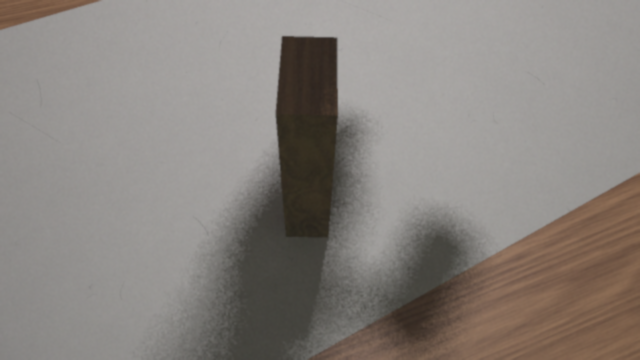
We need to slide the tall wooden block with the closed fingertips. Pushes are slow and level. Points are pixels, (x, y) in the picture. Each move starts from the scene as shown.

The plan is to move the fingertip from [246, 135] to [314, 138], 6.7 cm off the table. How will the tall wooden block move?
It starts to tip over.

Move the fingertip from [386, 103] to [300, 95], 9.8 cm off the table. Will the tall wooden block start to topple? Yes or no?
Yes
